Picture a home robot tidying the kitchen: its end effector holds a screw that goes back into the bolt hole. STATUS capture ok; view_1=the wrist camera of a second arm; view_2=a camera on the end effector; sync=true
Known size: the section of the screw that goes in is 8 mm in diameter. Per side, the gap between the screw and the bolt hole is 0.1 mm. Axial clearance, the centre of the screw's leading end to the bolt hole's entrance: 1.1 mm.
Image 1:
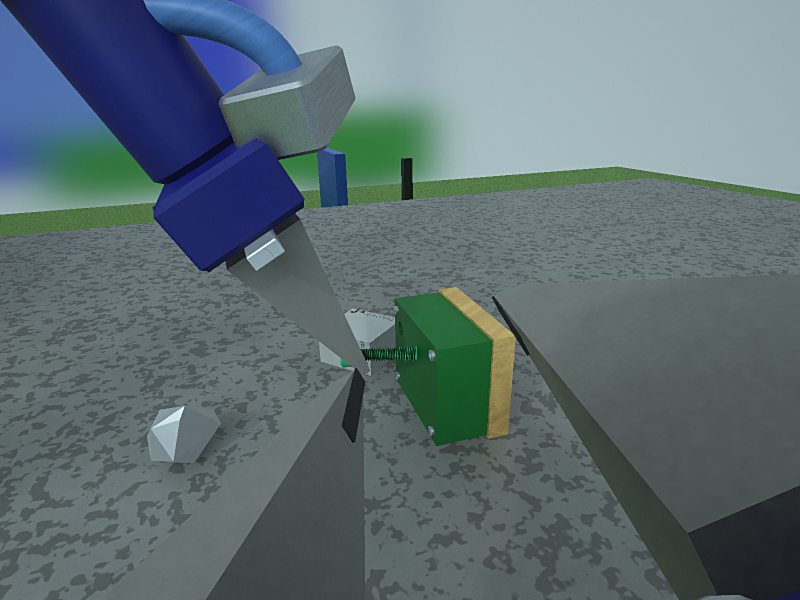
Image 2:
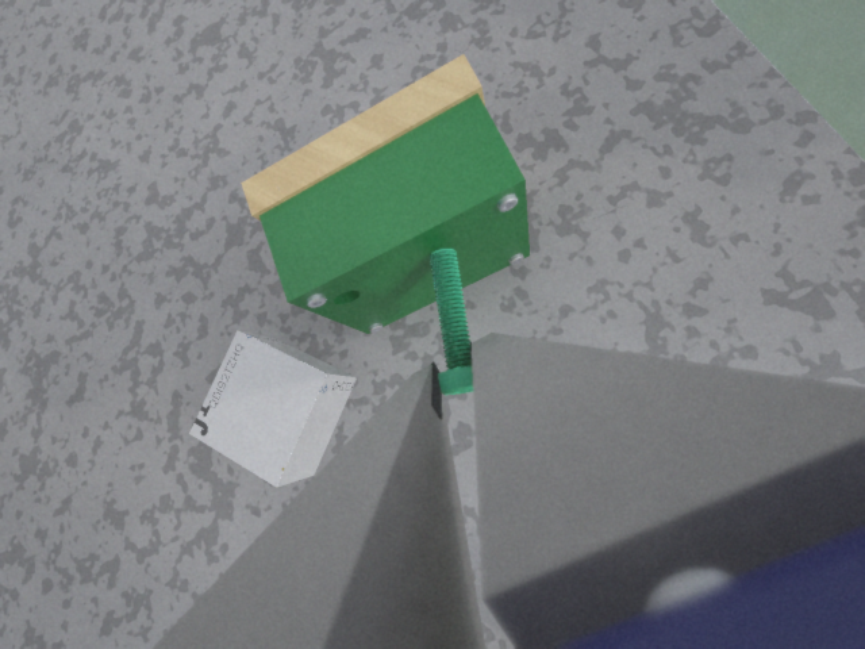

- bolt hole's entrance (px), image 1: (400, 328)
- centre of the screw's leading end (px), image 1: (416, 353)
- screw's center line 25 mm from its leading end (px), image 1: (368, 354)
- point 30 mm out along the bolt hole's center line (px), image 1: (349, 336)
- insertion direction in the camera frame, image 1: [0.95, -0.13, 0.27]
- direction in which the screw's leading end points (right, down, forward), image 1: [1.00, -0.02, 0.05]
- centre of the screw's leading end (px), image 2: (442, 254)
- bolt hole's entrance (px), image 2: (347, 297)
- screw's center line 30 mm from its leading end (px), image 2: (458, 357)
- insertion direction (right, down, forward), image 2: [-0.38, -0.89, 0.26]
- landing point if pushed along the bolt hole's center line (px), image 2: (441, 251)
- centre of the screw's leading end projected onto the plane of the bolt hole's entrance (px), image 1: (418, 353)

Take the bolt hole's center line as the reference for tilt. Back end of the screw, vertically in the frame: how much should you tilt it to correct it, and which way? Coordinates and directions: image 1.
8°, down

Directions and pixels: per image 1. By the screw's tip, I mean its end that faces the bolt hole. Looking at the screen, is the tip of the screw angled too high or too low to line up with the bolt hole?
Too low

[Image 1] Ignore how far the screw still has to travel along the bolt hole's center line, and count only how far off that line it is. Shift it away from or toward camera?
Away

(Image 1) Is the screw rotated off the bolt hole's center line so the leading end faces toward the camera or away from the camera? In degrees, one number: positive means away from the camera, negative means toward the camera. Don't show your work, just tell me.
-12

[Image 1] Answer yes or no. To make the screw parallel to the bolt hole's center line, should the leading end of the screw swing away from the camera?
yes
